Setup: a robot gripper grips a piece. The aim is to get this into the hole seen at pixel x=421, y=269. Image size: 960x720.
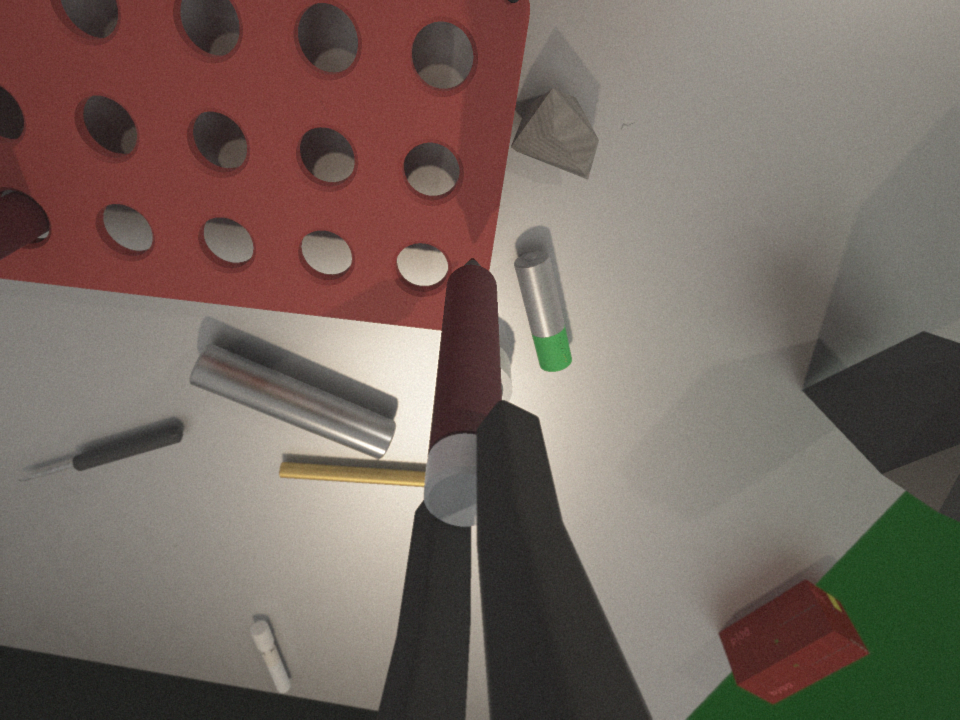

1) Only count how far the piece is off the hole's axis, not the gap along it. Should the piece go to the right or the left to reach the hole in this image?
The left
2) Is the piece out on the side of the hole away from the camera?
No
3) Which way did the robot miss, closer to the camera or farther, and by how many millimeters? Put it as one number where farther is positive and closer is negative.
-8.3 mm
